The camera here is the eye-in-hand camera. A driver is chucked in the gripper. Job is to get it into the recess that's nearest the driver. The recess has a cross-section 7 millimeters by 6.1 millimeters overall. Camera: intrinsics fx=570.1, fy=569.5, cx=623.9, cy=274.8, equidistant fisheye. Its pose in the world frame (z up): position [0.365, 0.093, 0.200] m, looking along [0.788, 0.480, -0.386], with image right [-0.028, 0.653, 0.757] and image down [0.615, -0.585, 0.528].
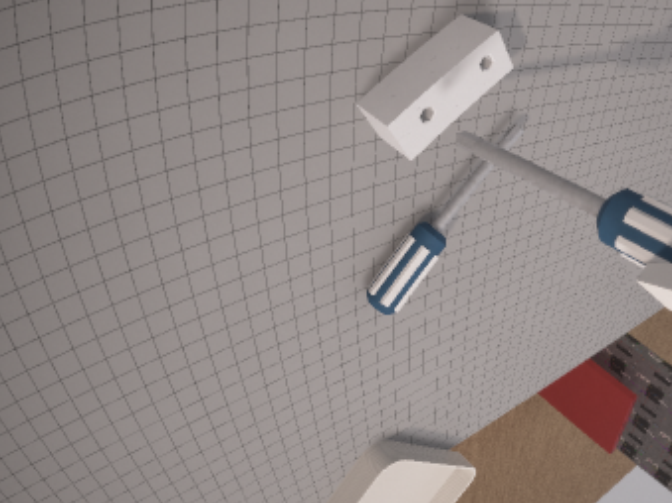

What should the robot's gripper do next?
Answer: Swing the driver's tail end 5 degrees toward the bottom of the picture and 2 degrees to the near side, pivoting on its tip. Turn it 3 degrees clockwise, as seen from its tail end. Shift the driver 1.7 mm to the far side. Then guide it straight in.
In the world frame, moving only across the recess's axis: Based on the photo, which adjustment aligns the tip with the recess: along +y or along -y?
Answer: +y
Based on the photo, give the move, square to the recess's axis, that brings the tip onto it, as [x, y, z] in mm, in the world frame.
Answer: [1.1, 1.3, 0.0]
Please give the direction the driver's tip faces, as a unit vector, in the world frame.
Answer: [0.02, -0.09, -1.00]
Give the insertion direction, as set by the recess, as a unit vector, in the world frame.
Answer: [0.00, 0.00, -1.00]
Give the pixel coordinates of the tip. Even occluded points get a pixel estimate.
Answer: (461,138)
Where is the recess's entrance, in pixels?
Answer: (428,115)
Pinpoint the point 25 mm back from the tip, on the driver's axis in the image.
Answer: (509,161)
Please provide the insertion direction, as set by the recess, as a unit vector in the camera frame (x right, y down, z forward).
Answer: [-0.76, -0.53, 0.39]
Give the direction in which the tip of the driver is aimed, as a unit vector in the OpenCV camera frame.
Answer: [-0.82, -0.46, 0.36]
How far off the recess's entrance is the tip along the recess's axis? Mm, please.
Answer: 24.5 mm
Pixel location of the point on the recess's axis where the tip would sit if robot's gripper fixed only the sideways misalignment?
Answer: (464,138)
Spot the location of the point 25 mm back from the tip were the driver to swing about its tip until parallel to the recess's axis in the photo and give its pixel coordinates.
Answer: (504,166)
